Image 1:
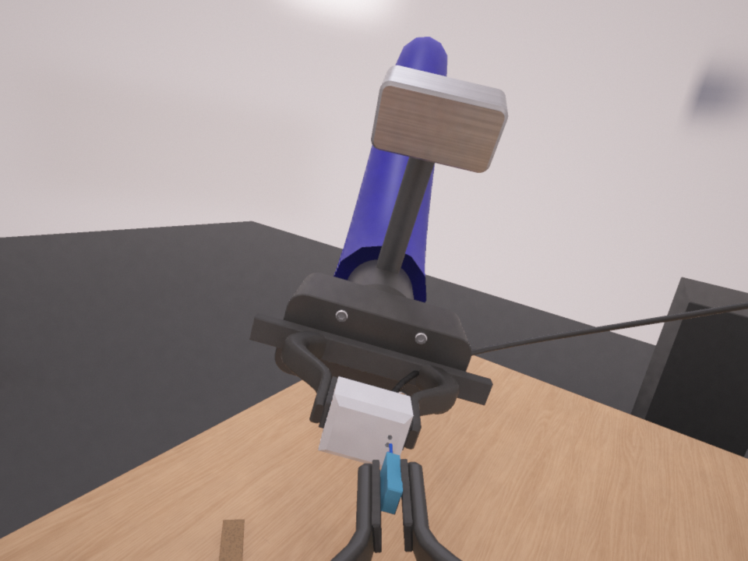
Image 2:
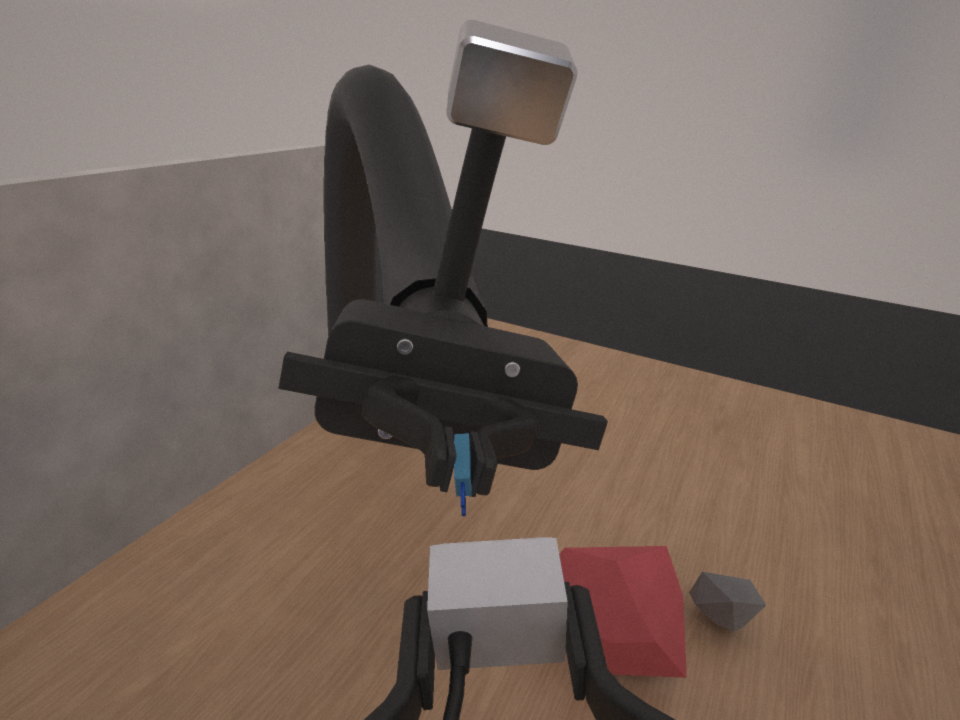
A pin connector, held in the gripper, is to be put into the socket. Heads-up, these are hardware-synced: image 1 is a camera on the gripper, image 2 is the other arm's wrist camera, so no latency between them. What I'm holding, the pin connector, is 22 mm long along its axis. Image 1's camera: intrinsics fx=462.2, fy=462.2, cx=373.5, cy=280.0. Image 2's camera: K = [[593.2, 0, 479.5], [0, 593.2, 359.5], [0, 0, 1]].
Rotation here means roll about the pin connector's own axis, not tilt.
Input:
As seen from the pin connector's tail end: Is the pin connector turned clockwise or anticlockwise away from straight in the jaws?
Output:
Clockwise

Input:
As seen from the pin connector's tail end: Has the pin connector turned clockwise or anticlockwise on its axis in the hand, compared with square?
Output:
Clockwise

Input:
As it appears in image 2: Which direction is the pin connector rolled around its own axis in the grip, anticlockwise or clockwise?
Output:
Anticlockwise

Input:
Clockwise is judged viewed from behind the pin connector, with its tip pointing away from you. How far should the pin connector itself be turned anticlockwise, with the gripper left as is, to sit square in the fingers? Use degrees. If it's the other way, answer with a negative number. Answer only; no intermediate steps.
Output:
19

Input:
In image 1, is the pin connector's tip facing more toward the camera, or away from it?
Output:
Away
